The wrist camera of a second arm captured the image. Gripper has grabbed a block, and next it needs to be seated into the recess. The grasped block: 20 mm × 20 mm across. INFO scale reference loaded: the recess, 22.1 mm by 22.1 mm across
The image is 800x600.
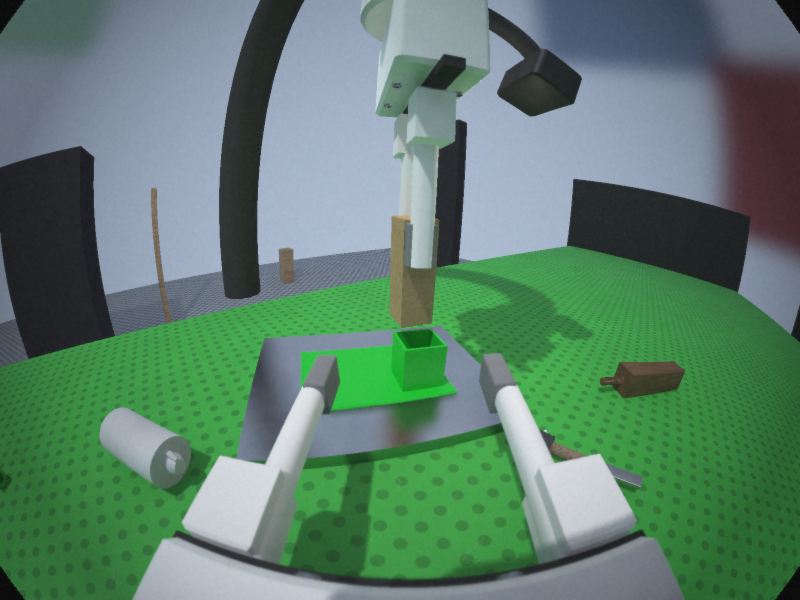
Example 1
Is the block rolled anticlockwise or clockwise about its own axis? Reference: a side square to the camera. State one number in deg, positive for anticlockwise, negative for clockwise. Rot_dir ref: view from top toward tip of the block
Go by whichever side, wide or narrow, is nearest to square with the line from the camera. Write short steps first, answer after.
Across its tip, its midline runs from [395, 321] to [424, 317]
Square to the camera, that would run from [394, 318] to [425, 319]
So it's rolled about 24° anticlockwise
Answer: 24
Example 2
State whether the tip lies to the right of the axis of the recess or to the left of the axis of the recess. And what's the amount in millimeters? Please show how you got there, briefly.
Tip at [410, 319], recess at [419, 338]
Gap along the axis ≈ 7.0 mm
Pushed straight in, it lands at [409, 329]
Its miss has a component of 10.4 px to the left
Scale that way ≈ 1.66 px/mm
Offset = 10.4 / 1.66 = 6.3 mm
Answer: Left, 6.3 mm
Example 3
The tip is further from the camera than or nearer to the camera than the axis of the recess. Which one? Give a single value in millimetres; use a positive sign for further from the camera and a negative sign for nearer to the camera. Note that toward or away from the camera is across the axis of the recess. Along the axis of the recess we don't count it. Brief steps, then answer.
Tip at [410, 319], recess at [419, 338]
Gap along the axis ≈ 7.0 mm
Pushed straight in, it lands at [409, 329]
Its miss has a component of 8.2 px further from the camera
Scale that way ≈ 0.7 px/mm
Offset = 8.2 / 0.7 = 11.7 mm
Answer: 11.7
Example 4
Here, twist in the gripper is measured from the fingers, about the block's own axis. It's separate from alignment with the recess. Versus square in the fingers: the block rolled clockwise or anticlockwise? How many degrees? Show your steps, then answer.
Across its tip, its midline runs from [395, 321] to [424, 317]
Square in the fingers, that would run from [394, 319] to [425, 318]
So it's rolled about 11° anticlockwise
Answer: Anticlockwise, 11°
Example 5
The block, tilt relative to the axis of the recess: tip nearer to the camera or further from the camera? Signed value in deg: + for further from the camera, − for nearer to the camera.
3
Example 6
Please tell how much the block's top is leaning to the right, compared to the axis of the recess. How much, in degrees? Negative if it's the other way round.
0
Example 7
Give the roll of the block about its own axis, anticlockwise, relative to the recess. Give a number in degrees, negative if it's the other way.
5
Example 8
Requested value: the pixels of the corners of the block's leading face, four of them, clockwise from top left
[390, 315], [417, 311], [430, 323], [401, 327]
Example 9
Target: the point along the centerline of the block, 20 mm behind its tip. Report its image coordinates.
[411, 288]
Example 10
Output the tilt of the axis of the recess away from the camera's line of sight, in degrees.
64°
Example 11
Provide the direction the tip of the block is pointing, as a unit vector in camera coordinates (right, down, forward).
[-0.03, 0.93, 0.36]
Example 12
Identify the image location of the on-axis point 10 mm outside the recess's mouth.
[420, 322]
